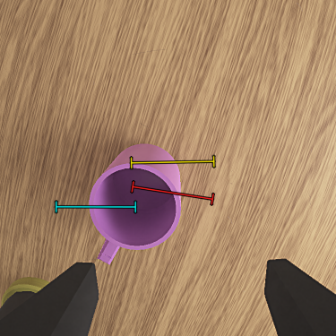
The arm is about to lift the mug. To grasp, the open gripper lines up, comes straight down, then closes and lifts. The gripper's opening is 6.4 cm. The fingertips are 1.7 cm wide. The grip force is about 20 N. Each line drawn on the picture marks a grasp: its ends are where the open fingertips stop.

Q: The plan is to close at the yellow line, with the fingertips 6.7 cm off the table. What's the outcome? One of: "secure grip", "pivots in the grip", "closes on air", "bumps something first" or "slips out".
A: bumps something first
